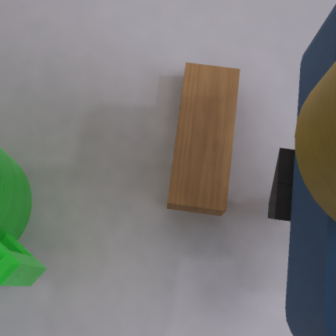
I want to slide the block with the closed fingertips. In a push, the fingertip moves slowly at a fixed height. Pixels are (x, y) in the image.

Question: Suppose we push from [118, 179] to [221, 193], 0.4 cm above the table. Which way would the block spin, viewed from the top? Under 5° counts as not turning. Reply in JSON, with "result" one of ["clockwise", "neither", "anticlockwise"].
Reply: {"result": "anticlockwise"}

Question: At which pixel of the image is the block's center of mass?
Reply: [203, 138]

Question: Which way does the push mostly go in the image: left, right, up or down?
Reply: right
